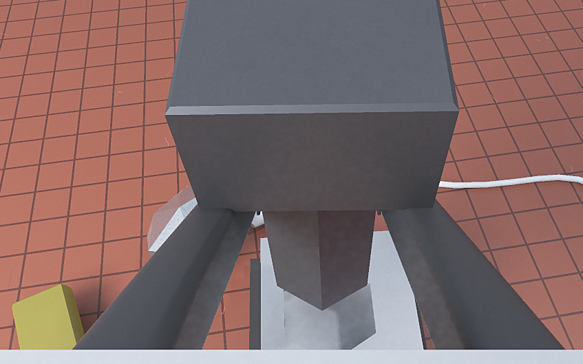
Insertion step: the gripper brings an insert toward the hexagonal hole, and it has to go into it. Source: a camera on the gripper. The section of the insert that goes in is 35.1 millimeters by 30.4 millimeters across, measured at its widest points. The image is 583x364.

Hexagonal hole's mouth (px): [328, 310]
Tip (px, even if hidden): [322, 263]
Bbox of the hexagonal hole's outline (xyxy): [283, 266, 375, 359]
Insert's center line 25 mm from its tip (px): [320, 228]
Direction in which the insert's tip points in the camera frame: [0.02, 0.57, 0.82]
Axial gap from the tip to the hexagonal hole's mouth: 35.9 mm
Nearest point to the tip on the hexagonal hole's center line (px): [329, 267]
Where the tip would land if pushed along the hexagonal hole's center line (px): [322, 306]
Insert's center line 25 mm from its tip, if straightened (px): [321, 225]
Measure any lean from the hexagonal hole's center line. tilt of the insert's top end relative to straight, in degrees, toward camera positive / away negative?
+3.3°
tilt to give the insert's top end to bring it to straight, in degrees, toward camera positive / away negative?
-3.3°
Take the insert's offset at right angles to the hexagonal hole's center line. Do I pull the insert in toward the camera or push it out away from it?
Pull it in toward the camera, 1.6 mm.
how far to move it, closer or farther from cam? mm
closer, 1.6 mm
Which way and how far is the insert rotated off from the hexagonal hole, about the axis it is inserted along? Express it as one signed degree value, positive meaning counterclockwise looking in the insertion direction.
-3.6°
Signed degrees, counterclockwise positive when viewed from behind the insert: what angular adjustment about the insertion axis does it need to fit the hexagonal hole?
+3.6
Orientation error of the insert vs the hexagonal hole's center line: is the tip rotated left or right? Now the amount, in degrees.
Right, 0.7°
